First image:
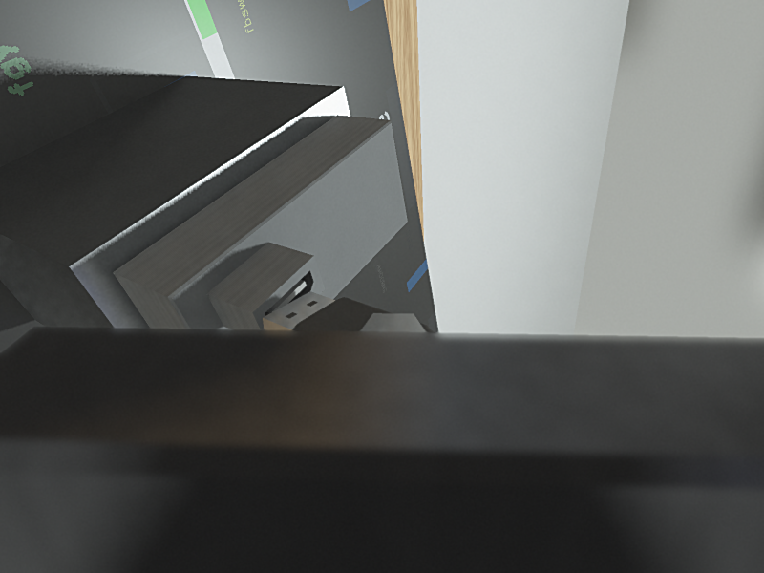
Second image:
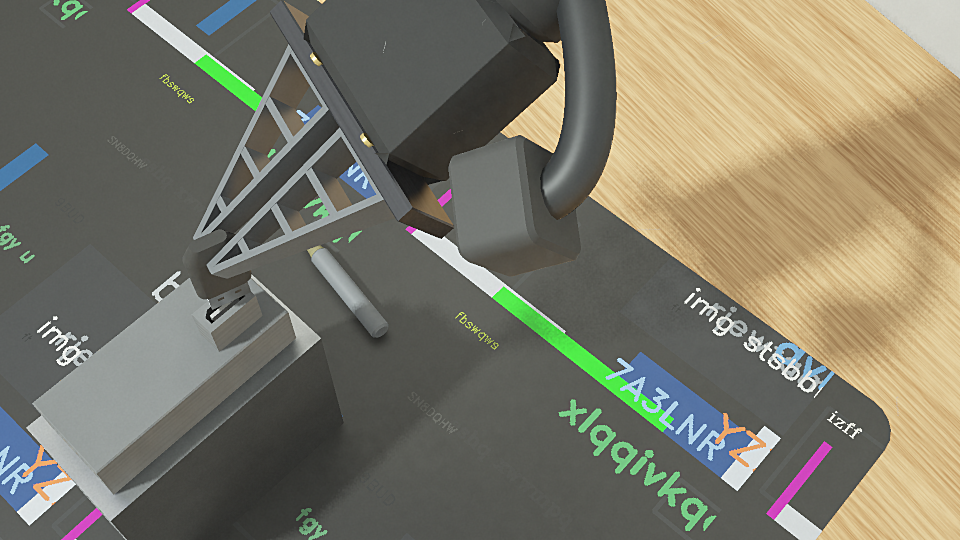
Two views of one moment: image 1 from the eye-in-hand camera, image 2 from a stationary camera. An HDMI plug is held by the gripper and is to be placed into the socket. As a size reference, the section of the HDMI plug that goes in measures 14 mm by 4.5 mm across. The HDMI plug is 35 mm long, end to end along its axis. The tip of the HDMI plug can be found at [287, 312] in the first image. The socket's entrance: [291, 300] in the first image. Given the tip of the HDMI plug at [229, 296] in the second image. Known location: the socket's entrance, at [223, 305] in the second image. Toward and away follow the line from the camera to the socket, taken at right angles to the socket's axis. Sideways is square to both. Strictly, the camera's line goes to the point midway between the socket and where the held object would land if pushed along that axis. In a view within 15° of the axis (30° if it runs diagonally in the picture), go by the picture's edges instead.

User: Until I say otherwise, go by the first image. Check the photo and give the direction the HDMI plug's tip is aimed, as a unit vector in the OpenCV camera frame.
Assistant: [-0.82, -0.26, 0.51]
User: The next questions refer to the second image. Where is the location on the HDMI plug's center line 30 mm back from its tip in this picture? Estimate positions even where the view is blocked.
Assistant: [211, 249]
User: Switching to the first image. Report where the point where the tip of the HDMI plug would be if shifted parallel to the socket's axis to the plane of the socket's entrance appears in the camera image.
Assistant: [282, 310]
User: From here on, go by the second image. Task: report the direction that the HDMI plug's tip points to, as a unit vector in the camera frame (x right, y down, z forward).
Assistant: [0.00, 0.51, 0.86]
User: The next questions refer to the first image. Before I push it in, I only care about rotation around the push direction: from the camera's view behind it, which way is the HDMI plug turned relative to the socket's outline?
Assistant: Clockwise
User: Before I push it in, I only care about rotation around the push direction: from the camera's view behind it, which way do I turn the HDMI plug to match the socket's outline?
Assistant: Counterclockwise
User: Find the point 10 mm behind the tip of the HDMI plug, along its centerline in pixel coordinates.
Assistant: [323, 327]
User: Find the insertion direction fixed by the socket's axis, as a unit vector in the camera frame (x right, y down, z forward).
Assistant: [-0.82, -0.26, 0.51]
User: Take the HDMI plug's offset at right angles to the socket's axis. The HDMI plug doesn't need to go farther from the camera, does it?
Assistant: Yes, it does.
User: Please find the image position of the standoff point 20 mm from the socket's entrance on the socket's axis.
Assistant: [366, 327]
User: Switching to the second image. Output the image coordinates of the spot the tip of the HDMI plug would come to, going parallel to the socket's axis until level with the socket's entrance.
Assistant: [230, 298]
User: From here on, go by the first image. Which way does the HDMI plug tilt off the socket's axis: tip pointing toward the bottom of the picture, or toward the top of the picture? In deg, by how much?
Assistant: 0 degrees
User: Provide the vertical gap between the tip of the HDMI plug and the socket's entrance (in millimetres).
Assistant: 2 mm
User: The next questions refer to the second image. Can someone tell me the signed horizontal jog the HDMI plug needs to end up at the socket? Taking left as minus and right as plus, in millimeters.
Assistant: -3 mm
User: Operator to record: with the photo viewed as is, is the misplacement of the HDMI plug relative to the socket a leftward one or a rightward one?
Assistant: Rightward
